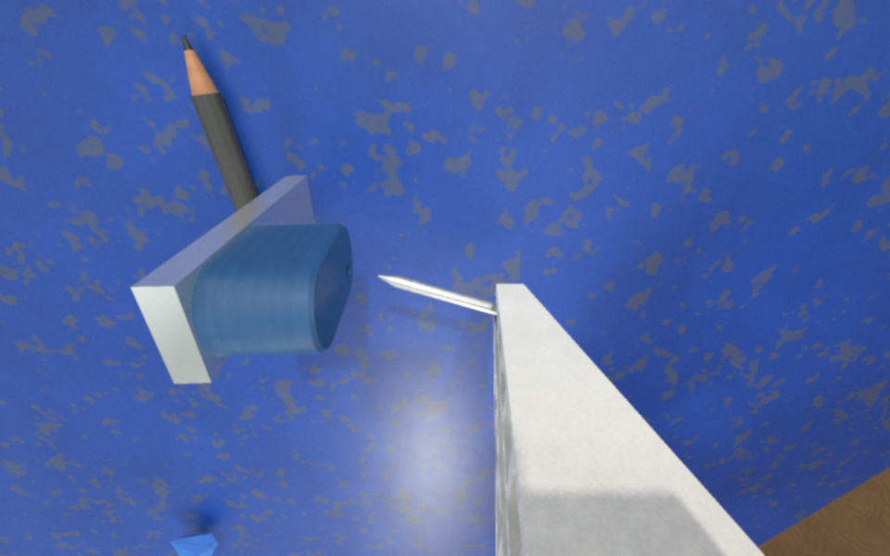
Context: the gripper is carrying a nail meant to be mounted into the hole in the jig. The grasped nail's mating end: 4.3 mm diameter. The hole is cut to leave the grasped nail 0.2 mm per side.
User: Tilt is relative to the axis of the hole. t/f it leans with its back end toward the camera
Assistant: false
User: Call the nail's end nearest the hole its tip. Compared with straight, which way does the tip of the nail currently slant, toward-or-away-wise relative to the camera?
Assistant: Toward the camera
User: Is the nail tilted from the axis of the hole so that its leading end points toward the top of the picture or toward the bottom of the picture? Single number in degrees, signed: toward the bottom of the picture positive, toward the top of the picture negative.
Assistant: -17
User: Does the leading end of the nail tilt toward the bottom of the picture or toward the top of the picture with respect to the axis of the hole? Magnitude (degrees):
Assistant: 17° up
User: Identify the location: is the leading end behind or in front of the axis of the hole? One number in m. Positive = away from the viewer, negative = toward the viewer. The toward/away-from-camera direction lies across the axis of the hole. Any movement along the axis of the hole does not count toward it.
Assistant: 0.0093
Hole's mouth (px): (348, 271)
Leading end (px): (378, 275)
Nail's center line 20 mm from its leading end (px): (434, 291)
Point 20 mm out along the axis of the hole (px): (412, 270)
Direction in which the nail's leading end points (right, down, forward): [-0.94, -0.28, -0.21]
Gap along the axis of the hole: 0.0080 m
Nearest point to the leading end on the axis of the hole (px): (374, 270)
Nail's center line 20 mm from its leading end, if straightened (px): (437, 274)
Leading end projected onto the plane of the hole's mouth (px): (354, 276)
